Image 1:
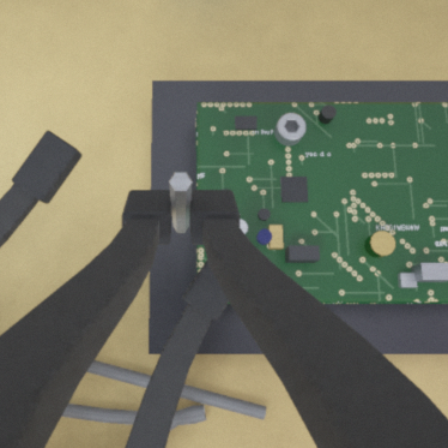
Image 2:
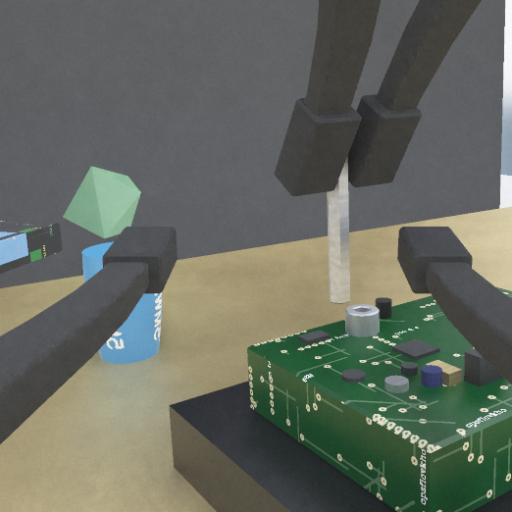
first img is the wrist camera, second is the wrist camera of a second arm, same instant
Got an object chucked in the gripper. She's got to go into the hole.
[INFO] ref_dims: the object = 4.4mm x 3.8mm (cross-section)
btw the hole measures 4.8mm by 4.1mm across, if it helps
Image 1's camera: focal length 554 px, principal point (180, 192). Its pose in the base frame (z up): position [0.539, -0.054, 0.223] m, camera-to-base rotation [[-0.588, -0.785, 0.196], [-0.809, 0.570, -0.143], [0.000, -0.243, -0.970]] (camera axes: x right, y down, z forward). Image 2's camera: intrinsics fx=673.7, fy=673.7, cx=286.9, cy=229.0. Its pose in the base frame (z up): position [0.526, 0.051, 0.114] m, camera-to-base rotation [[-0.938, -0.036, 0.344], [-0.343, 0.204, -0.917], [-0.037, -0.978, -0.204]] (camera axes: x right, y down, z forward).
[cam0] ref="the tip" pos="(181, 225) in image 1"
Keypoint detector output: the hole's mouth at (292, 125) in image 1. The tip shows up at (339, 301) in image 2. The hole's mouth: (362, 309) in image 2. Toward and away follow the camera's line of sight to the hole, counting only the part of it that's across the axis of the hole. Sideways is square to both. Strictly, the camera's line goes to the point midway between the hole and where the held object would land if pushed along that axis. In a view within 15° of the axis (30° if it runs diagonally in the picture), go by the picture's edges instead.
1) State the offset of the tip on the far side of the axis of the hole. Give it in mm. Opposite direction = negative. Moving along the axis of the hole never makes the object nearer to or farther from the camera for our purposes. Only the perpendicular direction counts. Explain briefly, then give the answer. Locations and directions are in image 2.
Image 2: tip at (339, 301), hole at (362, 309)
Image 1: tip at (181, 225), hole at (292, 125)
Let g be the gap along the axis, d the offset away from image 2's camera, and s the offset to the right in image 2
s ≈ -5.0 mm
In image 2 it looks 1.6 mm out along the axis: 0.95 g + 0.32 d = 1.6
In image 1 it looks -37.6 mm out along the axis: 0.4 g + 0.9 d - 0.16 s = -37.6
Solving: g = 18.9 mm, d = -51.1 mm
Final answer: -51.1

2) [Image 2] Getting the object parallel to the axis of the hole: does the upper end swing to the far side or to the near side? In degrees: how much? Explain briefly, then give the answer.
Tip at (339, 301)
20 mm back along its center line: (337, 200)
If it were straight, that would be at (337, 200)
The difference has a component of 0.1 px to the near side
At about 0.87 px/mm, that's 0.1 / 0.87 = 0.1 mm
Its upper end leans asin(0.1 / 20) = 0° that way
Final answer: 0 deg
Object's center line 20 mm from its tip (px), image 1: (180, 210)
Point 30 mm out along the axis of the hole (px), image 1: (313, 86)
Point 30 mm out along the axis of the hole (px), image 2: (360, 201)
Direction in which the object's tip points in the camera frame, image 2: [0.04, 0.98, 0.21]
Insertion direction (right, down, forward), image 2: [0.04, 0.98, 0.20]
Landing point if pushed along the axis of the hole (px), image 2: (341, 390)
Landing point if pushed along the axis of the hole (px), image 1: (181, 237)
